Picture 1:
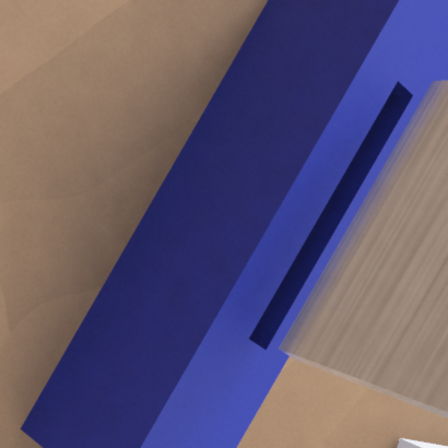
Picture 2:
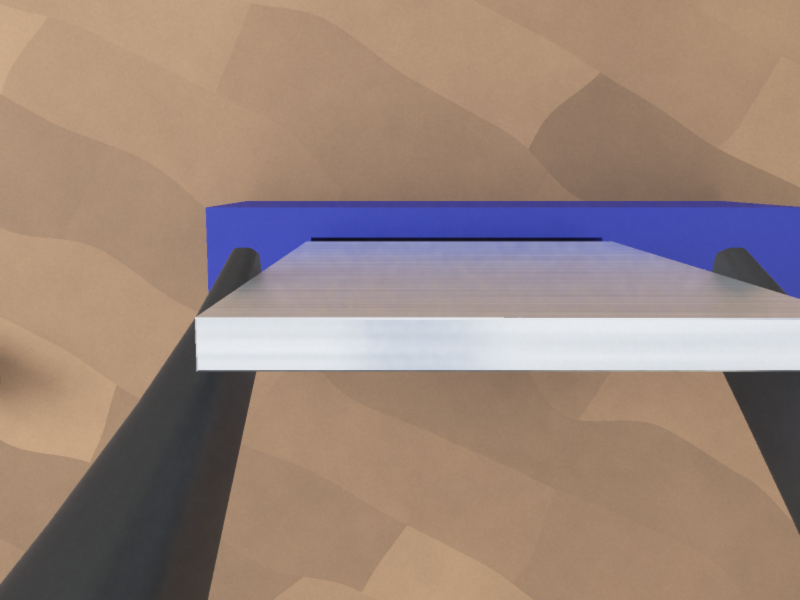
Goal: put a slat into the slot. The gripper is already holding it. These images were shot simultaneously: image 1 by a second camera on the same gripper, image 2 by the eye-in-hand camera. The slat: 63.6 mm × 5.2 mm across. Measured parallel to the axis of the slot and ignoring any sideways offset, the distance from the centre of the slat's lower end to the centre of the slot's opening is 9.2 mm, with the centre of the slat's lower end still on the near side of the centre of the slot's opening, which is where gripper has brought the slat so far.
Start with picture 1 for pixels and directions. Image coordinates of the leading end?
(362, 220)
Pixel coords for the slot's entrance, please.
(331, 216)
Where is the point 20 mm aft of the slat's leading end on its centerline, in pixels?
(440, 233)
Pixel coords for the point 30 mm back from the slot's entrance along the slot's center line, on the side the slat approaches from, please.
(442, 234)
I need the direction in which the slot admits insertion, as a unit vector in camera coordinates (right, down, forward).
[-0.38, -0.22, 0.90]
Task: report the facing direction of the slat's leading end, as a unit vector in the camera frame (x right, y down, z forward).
[-0.38, -0.22, 0.90]
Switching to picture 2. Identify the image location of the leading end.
(458, 253)
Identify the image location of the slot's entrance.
(456, 250)
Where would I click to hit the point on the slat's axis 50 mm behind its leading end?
(481, 283)
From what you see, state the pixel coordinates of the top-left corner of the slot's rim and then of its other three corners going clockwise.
(311, 237), (602, 237), (601, 262), (311, 262)
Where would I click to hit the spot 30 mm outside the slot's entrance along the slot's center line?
(467, 264)
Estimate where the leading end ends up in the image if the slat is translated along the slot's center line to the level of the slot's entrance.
(456, 250)
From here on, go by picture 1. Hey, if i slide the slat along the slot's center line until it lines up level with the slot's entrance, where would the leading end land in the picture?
(331, 216)
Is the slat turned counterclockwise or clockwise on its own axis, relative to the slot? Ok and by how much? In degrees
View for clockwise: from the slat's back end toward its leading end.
0°
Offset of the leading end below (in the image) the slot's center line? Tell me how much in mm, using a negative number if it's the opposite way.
0
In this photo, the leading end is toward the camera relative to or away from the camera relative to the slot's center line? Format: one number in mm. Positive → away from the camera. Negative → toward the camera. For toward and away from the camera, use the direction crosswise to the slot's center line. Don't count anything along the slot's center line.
0
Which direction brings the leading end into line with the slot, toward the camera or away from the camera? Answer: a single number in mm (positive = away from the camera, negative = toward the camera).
0
